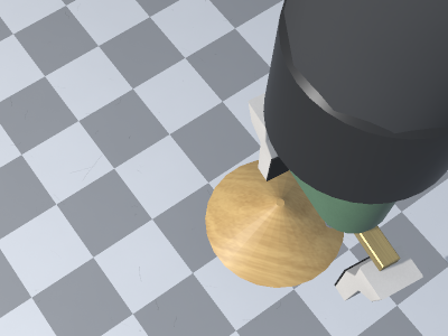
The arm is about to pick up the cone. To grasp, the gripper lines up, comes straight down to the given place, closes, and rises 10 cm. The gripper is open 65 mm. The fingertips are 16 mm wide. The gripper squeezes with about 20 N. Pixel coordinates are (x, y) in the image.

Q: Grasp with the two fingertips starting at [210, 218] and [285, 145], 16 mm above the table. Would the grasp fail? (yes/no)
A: yes
